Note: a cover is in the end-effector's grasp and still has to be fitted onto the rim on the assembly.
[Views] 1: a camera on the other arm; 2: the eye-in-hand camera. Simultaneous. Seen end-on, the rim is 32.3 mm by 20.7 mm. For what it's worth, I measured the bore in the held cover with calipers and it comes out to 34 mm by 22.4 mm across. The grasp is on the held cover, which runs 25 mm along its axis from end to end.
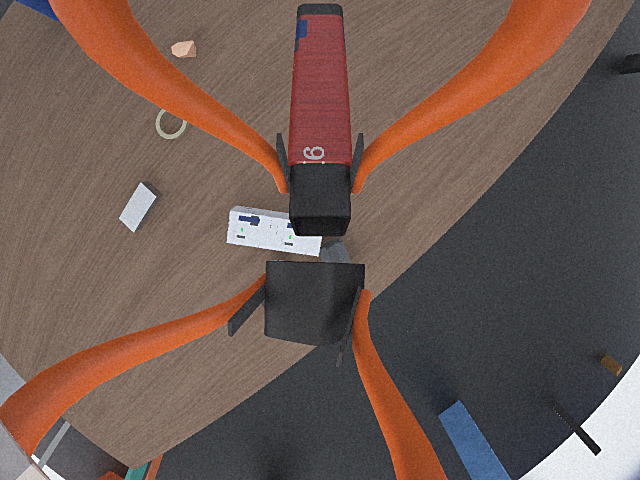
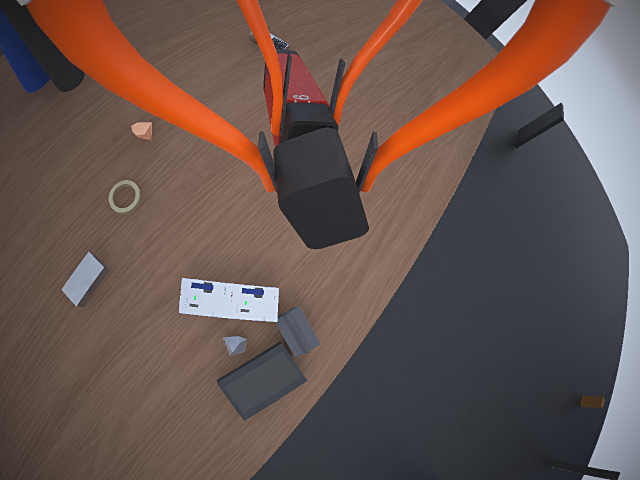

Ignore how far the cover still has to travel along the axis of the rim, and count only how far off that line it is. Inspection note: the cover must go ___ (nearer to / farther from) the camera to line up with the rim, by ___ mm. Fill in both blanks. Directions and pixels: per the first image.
Farther from, 2.1 mm
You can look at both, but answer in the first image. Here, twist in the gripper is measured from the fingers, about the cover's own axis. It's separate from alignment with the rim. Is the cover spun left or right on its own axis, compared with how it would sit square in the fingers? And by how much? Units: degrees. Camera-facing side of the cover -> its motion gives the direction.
Left, 17°
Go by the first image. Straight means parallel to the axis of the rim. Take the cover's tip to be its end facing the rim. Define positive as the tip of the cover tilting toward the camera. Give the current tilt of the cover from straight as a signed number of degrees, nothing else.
7
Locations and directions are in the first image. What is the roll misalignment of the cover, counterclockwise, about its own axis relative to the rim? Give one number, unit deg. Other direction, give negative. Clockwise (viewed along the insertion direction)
+27
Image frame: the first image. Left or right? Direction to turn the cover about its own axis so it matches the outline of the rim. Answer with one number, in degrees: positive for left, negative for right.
-27
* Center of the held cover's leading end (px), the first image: [319, 262]
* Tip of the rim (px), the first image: [319, 227]
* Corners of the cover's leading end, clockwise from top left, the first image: [259, 260], [328, 262], [368, 264], [313, 262]
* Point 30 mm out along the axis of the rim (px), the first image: [319, 308]
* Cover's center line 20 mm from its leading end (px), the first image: [317, 317]
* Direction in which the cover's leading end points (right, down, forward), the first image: [0.03, -1.00, 0.08]
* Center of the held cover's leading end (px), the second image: [316, 168]
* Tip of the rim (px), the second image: [309, 153]
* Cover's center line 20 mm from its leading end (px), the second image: [325, 207]
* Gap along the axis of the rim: 13.4 mm
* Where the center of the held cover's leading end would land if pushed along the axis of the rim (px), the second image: [310, 149]
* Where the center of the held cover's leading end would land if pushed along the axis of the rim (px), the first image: [319, 226]
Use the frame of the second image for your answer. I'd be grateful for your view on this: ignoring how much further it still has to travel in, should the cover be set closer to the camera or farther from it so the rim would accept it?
farther
